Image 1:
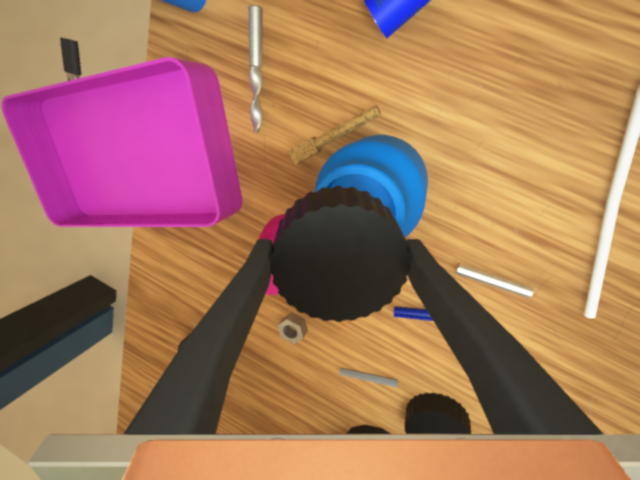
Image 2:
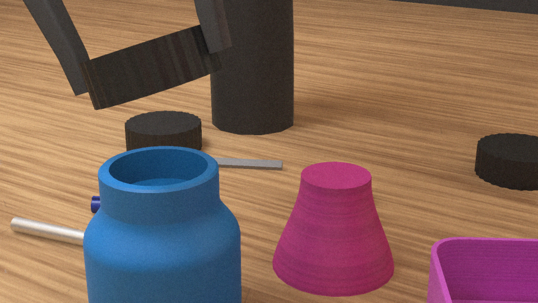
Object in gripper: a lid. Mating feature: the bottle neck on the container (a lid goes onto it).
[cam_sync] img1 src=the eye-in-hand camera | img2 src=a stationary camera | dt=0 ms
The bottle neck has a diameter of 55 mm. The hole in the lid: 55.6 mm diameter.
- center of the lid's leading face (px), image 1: [337, 244]
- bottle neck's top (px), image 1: [355, 213]
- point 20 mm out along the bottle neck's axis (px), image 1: [346, 224]
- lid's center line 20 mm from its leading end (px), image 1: [339, 268]
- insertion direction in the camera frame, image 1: [0.33, -0.36, 0.87]
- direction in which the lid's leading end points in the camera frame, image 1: [0.00, -0.49, 0.87]
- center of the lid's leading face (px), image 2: [159, 88]
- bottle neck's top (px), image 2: [158, 166]
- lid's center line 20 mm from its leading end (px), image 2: [144, 45]
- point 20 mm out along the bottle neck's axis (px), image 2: [156, 125]
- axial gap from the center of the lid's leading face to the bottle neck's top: 35.6 mm
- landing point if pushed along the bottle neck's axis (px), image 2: [163, 162]
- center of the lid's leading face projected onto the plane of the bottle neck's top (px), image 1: [354, 221]

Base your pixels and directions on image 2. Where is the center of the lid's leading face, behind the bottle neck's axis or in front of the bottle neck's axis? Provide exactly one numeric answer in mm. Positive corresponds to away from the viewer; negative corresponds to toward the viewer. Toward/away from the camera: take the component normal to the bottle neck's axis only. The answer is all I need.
4.5

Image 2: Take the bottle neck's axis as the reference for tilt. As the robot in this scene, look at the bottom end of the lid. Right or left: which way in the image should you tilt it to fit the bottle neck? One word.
left

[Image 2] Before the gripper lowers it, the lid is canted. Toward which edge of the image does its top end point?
Left

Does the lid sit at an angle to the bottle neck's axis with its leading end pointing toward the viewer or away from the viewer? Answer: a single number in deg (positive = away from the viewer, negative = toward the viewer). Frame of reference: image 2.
-13

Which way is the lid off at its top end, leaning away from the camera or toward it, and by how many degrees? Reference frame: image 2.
Away from the camera, 13°

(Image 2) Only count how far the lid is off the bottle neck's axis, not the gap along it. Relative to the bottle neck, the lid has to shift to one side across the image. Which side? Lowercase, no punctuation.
left

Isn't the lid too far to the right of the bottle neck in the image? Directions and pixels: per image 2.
Yes

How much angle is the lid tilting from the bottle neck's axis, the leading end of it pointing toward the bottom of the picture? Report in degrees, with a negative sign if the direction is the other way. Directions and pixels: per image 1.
-7
